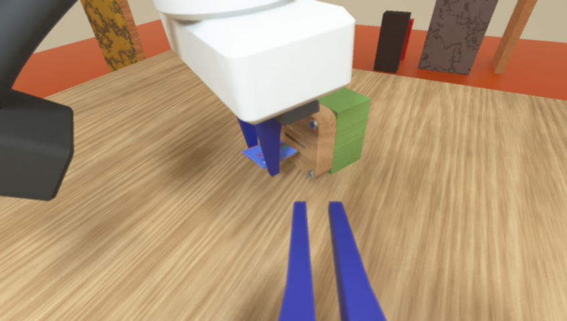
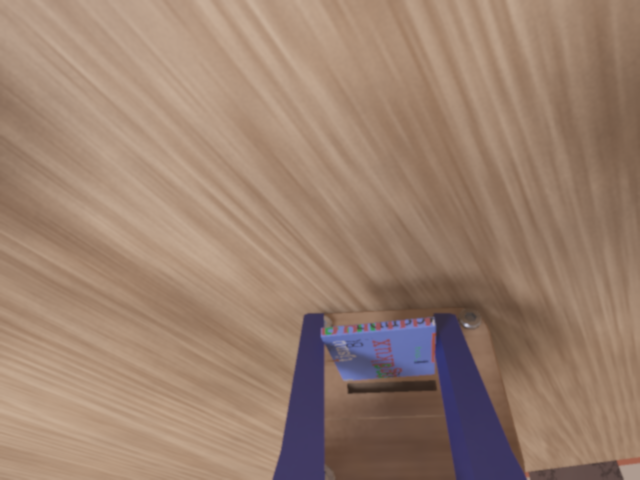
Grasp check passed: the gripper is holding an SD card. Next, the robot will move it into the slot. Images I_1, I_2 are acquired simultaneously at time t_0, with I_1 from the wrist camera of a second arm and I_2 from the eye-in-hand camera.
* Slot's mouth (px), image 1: [294, 140]
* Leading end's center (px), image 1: [286, 145]
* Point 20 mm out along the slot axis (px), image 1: [273, 150]
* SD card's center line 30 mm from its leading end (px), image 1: [254, 159]
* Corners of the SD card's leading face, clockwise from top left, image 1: [275, 137], [297, 151], [297, 153], [275, 140]
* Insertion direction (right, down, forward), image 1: [0.81, -0.38, 0.45]
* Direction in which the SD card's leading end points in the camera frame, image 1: [0.74, -0.35, 0.58]
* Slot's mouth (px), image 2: [391, 386]
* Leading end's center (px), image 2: [388, 373]
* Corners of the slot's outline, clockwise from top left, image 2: [347, 383], [435, 379], [437, 390], [347, 393]
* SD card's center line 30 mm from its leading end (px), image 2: [377, 330]
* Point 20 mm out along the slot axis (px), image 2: [394, 354]
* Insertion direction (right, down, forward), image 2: [0.08, 0.64, 0.77]
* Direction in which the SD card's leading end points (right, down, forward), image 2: [0.19, 0.54, 0.82]
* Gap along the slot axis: 9 mm
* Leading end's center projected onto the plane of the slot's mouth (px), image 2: [387, 387]
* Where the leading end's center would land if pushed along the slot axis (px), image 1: [295, 141]

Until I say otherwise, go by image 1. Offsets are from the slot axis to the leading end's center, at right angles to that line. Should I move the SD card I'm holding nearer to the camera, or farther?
I should move it farther.

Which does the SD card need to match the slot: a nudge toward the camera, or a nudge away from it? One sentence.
It needs a nudge away from the camera.

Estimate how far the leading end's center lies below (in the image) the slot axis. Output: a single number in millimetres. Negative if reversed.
1

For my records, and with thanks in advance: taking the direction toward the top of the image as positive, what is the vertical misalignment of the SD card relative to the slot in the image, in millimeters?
-1 mm

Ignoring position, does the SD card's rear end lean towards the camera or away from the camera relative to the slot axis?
Towards

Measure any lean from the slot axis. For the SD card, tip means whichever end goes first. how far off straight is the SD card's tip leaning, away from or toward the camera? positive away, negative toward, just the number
+9°

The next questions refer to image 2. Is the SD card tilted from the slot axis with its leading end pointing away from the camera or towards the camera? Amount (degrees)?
Away, 7°
